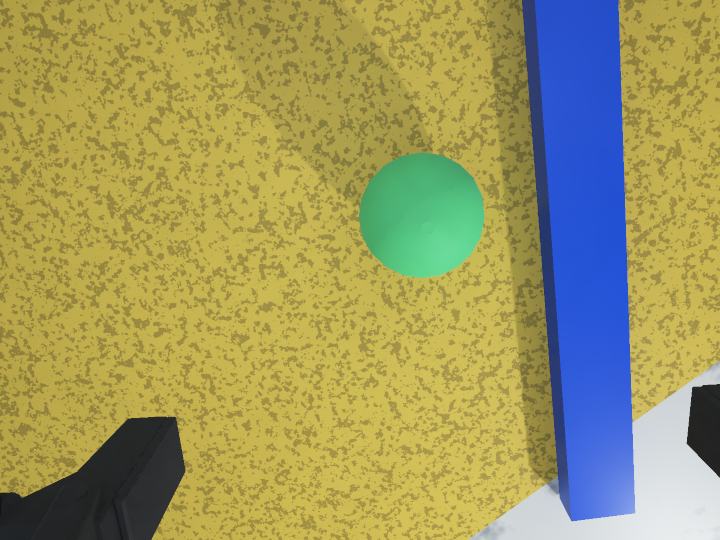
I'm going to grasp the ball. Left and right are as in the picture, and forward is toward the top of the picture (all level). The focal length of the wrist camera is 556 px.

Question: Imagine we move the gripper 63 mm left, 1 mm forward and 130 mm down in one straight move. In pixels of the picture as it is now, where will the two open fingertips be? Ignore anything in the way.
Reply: (132, 275) and (379, 259)

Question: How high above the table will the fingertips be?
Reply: 16 mm

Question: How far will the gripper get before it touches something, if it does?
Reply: About 110 mm
